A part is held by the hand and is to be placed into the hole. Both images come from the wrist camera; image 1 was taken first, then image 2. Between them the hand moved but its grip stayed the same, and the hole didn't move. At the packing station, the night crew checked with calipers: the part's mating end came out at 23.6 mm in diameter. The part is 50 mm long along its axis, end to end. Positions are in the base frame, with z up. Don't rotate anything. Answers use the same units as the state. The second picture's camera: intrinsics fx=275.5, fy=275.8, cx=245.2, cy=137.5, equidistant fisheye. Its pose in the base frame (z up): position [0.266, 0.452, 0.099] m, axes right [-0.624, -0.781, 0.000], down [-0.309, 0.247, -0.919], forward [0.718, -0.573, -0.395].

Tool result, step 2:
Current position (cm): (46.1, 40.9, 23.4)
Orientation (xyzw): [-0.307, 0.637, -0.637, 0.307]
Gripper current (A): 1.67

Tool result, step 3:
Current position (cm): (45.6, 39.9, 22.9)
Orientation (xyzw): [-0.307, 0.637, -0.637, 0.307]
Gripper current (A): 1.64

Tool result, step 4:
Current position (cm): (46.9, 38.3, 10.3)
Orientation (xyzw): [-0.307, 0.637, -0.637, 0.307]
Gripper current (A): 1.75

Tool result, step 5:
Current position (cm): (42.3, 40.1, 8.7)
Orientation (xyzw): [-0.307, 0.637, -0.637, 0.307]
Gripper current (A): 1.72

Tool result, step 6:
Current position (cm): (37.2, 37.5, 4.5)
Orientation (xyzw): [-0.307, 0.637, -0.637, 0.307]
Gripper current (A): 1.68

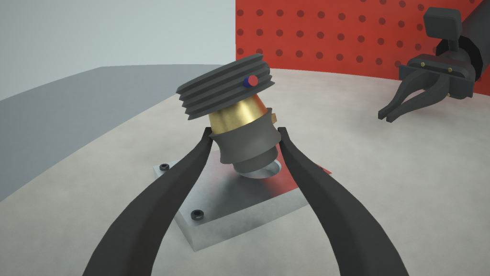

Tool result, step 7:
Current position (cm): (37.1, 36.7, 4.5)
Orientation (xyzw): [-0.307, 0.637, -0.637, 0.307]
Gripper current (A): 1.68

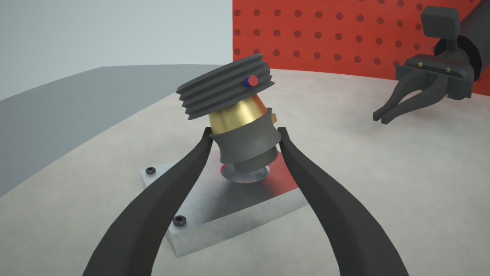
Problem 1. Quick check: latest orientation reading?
[-0.307, 0.637, -0.637, 0.307]

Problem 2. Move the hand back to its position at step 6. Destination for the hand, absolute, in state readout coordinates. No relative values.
(37.2, 37.5, 4.5)
